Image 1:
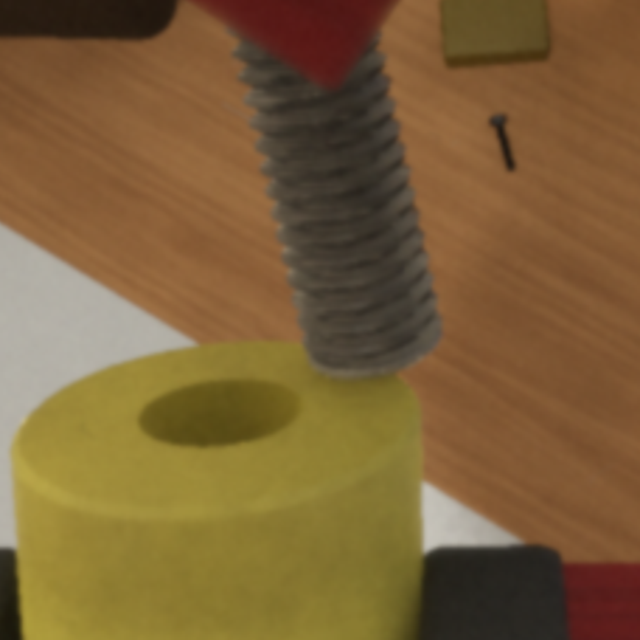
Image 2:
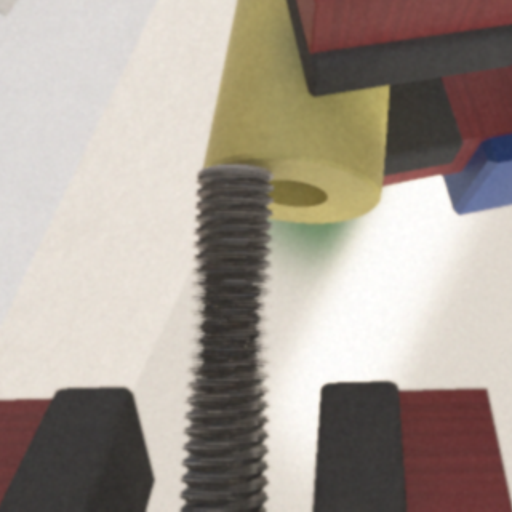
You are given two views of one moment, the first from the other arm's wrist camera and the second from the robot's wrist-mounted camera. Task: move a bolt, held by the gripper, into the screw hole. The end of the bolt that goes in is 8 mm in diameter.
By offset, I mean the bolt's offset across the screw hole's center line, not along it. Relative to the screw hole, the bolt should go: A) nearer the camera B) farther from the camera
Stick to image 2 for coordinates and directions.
B
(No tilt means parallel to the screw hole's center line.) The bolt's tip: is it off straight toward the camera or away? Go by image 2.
Toward, by 9°.
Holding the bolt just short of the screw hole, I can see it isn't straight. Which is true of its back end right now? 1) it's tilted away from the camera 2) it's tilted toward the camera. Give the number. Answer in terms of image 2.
1
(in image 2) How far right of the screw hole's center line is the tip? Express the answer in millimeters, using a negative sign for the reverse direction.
-6.2
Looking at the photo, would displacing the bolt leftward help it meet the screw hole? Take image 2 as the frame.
No
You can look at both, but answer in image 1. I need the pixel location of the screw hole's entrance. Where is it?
[221, 410]
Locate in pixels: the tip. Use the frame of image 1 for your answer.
[376, 346]
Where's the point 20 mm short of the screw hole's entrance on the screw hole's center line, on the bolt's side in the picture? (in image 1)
[204, 21]
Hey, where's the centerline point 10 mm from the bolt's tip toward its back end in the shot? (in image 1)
[338, 179]
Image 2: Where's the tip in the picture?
[235, 172]
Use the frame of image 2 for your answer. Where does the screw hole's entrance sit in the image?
[291, 194]
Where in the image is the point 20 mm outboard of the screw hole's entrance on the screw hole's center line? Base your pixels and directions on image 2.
[266, 381]
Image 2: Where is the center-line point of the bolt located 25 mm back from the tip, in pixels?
[226, 441]
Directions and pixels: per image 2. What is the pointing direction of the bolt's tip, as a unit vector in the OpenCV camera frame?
[-0.02, -0.96, 0.29]
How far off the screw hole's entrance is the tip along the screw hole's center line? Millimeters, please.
1.2 mm
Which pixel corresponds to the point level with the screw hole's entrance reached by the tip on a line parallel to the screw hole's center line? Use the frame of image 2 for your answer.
[237, 161]
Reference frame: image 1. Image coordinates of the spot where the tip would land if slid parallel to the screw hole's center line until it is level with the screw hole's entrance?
[376, 366]
